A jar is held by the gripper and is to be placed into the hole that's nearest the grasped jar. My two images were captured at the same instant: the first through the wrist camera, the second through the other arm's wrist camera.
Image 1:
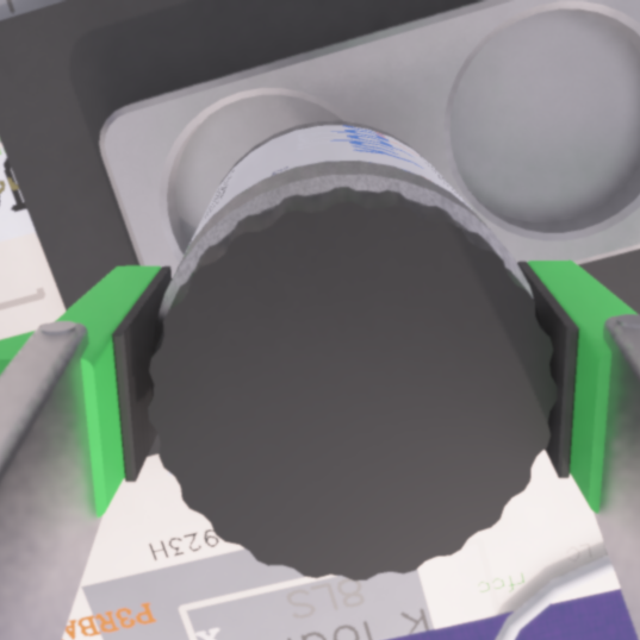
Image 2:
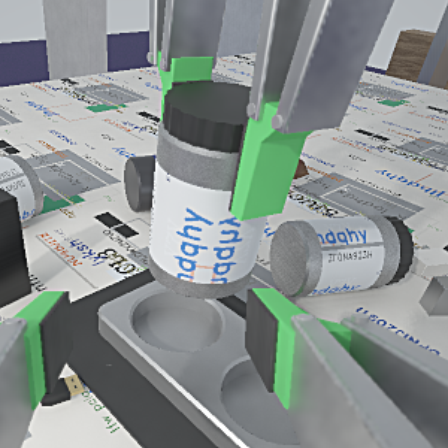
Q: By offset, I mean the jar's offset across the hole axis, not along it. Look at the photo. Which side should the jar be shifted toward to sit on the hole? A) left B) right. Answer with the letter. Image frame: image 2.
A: A

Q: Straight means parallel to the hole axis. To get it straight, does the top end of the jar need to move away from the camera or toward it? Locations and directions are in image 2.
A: Away

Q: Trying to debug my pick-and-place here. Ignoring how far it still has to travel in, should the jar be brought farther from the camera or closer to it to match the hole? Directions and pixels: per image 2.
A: Farther
